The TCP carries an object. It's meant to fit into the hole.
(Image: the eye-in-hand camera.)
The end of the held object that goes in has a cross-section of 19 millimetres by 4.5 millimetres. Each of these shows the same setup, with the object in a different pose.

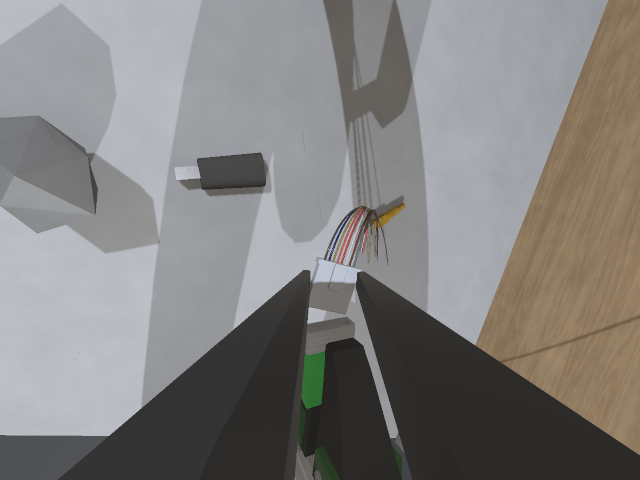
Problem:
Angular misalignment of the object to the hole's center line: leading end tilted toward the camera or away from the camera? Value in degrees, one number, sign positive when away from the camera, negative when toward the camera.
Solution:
-8
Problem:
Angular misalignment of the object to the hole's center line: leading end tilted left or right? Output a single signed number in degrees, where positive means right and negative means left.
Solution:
-16
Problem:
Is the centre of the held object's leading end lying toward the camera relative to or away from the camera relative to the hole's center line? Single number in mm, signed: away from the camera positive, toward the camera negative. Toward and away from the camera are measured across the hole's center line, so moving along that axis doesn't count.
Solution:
7
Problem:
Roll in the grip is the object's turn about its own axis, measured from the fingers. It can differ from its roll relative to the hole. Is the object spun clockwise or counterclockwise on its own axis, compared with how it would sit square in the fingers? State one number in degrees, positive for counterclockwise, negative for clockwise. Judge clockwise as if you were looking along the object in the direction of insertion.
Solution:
15
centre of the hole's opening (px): (328, 324)

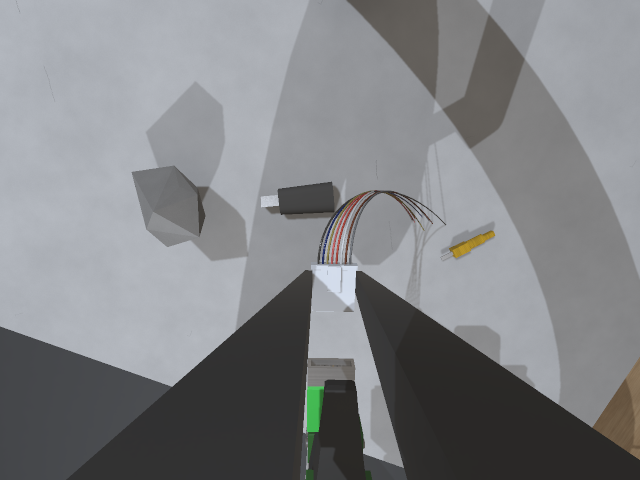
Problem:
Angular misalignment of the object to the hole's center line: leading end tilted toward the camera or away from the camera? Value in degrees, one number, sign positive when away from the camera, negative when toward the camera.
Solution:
0
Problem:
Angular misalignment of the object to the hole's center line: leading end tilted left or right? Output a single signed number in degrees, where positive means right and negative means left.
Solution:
0
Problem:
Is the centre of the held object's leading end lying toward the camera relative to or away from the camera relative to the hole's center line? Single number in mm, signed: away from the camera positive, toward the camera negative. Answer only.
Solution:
0
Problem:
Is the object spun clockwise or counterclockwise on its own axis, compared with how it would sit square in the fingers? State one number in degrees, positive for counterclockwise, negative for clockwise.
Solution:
0
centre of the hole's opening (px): (331, 363)

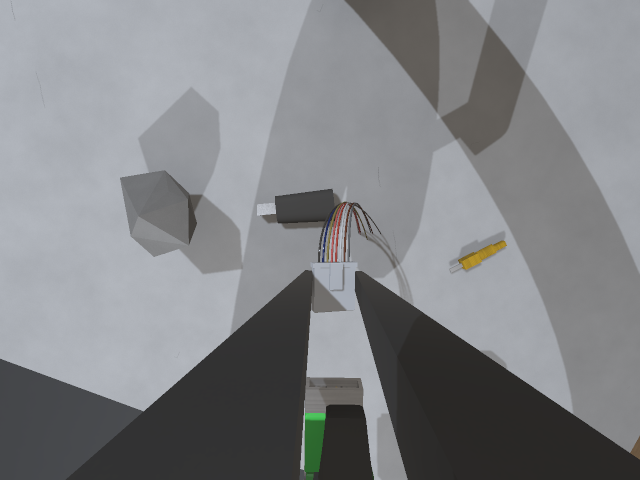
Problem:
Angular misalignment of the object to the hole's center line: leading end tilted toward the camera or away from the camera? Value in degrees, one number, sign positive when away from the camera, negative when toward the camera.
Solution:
-5
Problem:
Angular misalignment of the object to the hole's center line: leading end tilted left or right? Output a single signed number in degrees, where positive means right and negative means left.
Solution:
0
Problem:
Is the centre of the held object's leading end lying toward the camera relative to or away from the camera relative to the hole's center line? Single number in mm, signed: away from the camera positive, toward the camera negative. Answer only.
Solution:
18
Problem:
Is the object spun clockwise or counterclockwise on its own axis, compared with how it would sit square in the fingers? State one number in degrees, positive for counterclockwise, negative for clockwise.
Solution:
16
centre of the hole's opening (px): (333, 383)

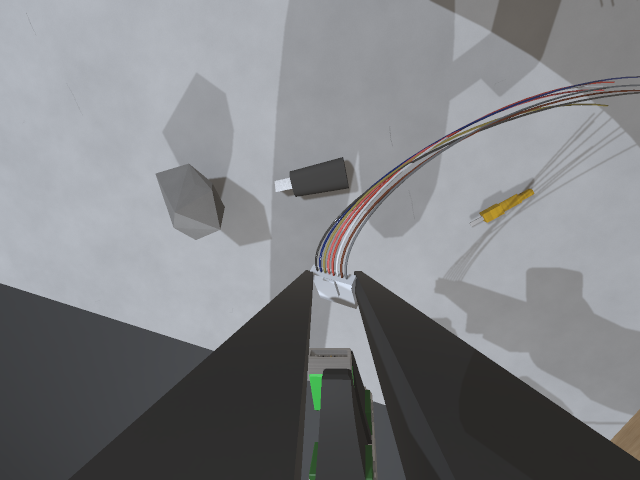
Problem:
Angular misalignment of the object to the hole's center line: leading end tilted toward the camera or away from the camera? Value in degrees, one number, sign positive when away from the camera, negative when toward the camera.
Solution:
28
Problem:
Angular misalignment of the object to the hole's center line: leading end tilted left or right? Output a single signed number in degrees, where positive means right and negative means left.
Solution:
7
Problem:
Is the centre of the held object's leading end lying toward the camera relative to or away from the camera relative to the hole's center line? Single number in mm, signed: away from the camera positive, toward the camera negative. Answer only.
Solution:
3
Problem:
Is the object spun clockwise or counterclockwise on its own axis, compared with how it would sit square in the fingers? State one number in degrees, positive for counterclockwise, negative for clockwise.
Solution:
-25
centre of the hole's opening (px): (328, 353)

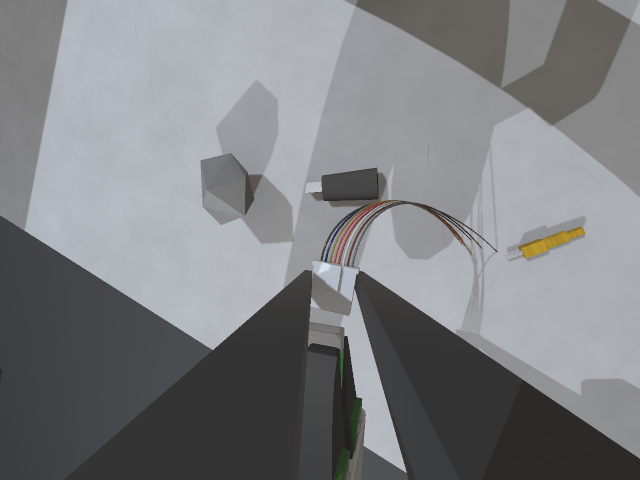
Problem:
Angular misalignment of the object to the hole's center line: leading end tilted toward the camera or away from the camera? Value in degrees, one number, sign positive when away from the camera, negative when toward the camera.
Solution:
0
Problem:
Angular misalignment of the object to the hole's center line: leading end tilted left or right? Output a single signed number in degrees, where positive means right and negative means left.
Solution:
-6
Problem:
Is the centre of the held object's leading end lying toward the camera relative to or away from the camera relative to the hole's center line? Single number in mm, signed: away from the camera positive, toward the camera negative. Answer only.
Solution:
1
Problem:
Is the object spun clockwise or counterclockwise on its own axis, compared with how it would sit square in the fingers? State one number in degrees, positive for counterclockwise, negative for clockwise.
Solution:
-14
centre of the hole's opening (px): (319, 327)

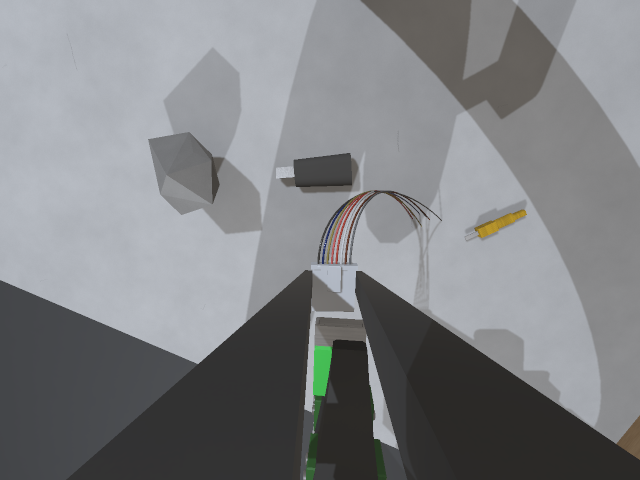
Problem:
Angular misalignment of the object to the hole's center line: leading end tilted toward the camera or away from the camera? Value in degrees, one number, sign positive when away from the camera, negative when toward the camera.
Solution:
-1
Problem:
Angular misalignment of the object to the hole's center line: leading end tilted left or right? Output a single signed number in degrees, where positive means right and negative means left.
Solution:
1
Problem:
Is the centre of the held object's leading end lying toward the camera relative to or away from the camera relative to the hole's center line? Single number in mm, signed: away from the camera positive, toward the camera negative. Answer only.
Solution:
5
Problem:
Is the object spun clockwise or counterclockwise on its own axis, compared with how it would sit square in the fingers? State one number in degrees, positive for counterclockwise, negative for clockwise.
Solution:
0
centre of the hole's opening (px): (340, 322)

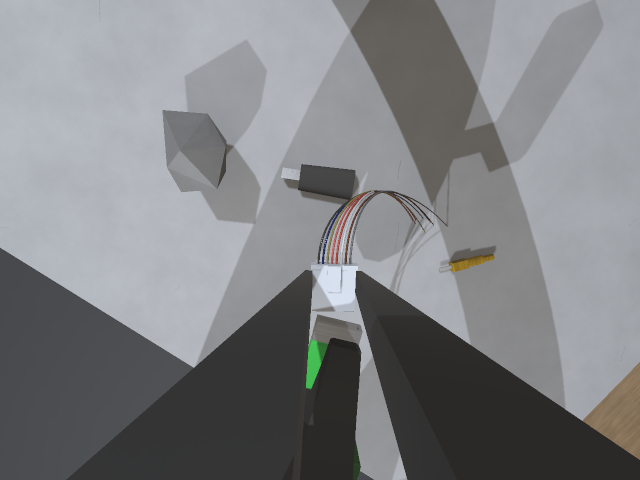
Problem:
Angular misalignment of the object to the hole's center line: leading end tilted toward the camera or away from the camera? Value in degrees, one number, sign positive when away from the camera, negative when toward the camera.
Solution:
3
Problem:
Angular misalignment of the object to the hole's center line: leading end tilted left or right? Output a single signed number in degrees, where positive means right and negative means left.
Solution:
13
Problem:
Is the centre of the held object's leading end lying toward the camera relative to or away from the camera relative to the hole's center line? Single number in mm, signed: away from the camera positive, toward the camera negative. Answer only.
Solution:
-6
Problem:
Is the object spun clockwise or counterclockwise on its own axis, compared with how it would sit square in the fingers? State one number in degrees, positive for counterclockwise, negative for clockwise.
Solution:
0
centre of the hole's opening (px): (339, 323)

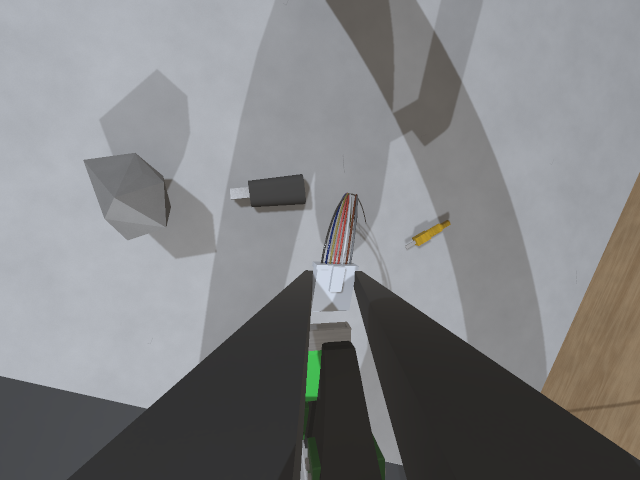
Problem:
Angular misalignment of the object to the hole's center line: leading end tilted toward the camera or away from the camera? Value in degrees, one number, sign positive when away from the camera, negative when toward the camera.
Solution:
2
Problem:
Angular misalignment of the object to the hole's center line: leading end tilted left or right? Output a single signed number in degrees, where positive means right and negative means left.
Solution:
-8
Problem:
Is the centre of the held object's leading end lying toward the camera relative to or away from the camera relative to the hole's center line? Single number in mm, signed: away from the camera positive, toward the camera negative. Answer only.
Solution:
-5
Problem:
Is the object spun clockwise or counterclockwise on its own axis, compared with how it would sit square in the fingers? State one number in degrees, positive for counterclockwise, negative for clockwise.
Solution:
22
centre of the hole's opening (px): (326, 326)
